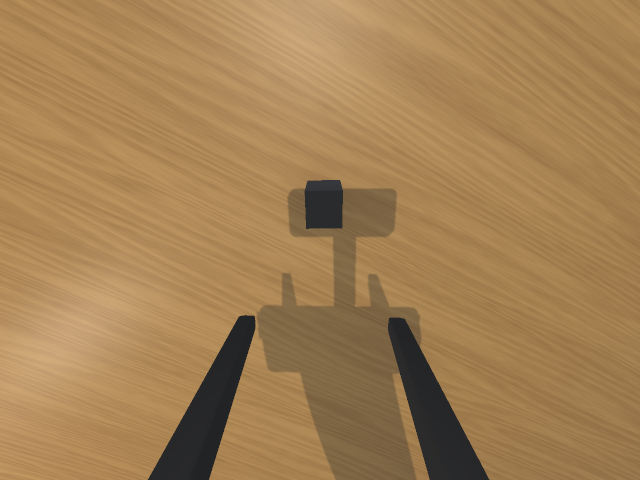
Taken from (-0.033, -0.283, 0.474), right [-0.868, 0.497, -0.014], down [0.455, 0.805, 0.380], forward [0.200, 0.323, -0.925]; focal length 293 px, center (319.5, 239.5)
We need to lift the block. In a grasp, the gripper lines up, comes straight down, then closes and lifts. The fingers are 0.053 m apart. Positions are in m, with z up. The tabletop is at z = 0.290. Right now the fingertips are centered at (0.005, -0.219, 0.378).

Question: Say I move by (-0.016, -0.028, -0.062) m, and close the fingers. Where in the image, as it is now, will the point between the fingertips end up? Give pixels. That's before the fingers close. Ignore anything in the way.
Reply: (323, 201)

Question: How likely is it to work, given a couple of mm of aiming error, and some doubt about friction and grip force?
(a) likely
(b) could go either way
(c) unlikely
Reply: a

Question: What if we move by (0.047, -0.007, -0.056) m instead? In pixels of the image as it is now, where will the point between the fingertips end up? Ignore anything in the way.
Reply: (248, 285)

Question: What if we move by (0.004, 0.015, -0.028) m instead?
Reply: (329, 311)

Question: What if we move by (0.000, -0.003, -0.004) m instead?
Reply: (318, 311)

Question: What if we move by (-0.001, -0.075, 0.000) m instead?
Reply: (206, 151)

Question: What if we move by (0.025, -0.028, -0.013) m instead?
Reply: (237, 279)

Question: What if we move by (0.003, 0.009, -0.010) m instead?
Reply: (325, 326)

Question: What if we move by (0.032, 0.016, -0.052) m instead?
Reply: (289, 306)

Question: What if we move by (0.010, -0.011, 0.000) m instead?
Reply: (285, 311)
